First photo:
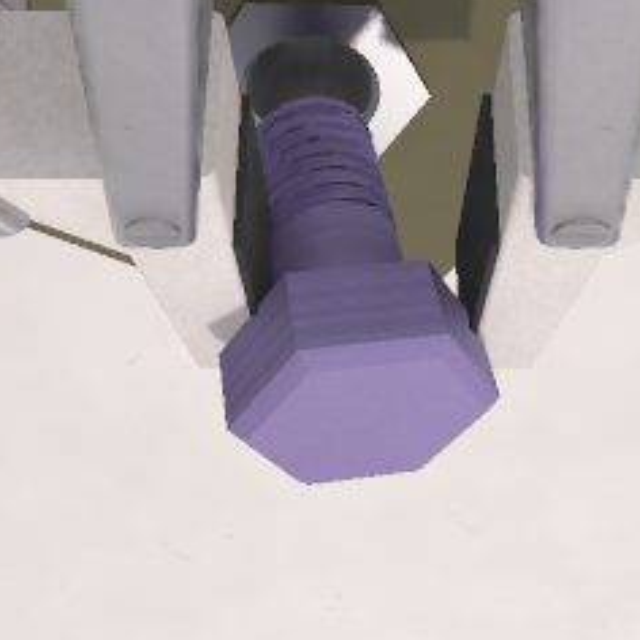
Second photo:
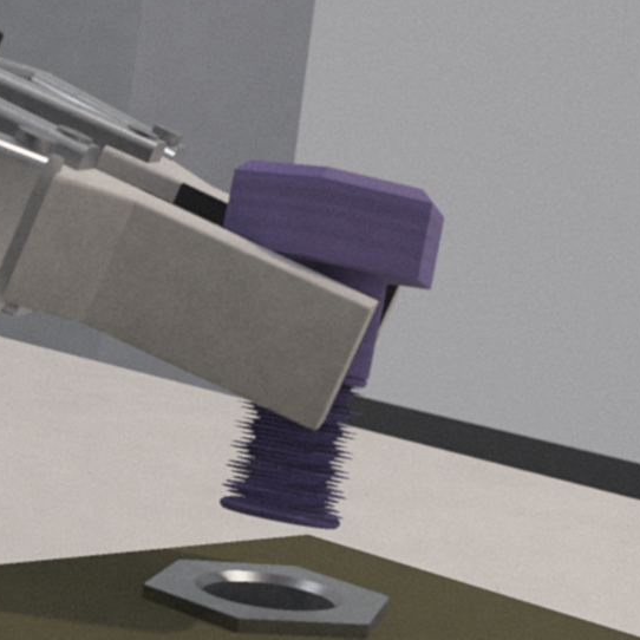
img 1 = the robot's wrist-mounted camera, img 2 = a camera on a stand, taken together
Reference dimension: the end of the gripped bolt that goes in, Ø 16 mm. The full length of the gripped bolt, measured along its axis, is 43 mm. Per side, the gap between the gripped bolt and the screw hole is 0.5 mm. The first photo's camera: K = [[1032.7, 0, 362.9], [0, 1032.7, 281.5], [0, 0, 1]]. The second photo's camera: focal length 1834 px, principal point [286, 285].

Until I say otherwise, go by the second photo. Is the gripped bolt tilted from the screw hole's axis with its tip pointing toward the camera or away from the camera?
Toward
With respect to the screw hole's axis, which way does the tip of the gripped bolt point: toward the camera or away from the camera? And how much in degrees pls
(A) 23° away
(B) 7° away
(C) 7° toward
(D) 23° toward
C
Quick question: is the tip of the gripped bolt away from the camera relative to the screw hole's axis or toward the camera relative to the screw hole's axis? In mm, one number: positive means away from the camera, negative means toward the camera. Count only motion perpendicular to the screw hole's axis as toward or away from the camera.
-0.1
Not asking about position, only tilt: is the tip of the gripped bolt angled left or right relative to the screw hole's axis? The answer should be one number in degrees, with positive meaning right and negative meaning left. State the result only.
-4
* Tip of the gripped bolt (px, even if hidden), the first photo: [310, 140]
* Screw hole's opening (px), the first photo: [309, 95]
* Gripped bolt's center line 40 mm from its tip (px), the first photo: [364, 402]
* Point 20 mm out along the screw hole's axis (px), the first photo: [312, 198]
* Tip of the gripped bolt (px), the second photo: [278, 517]
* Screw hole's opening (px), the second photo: [269, 590]
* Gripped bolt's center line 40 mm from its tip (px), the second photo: [339, 204]
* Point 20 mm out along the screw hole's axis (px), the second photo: [290, 433]
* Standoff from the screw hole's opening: 9.3 mm
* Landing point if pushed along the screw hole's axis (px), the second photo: [269, 590]
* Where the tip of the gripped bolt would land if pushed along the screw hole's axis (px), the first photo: [309, 95]
